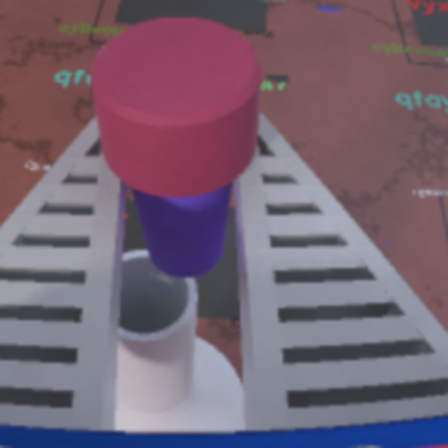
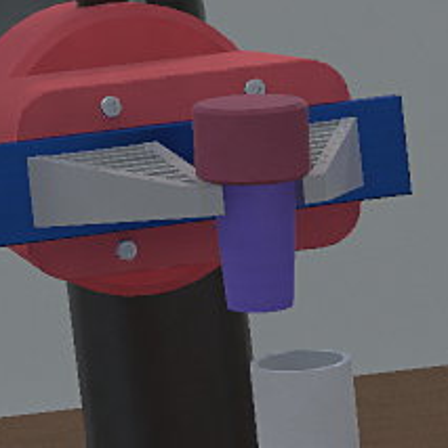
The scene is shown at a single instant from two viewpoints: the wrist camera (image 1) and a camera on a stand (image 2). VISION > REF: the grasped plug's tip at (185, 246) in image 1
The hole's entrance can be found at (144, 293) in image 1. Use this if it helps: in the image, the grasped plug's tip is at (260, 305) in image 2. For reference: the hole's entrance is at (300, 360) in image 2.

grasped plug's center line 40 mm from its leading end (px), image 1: (176, 77)
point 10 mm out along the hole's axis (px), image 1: (141, 267)
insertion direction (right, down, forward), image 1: [0.00, 0.72, 0.69]
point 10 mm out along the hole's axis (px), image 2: (295, 313)
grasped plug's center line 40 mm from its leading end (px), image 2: (249, 115)
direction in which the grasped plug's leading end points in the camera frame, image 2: [0.06, 1.00, 0.07]
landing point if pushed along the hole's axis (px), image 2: (266, 368)
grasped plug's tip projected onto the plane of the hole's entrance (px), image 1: (184, 283)
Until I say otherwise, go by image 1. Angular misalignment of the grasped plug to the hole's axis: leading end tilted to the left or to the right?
right
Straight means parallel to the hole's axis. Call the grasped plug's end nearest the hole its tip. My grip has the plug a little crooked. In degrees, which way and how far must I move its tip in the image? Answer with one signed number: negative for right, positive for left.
2°
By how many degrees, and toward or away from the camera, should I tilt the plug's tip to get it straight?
2 degrees, away from the camera.
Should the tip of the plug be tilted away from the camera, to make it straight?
Yes
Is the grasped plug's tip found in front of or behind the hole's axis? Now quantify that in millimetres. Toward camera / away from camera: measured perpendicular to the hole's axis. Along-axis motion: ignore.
behind, 2 mm
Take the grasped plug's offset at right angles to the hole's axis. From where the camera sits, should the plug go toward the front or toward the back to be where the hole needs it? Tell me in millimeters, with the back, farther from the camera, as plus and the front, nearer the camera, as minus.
-2 mm
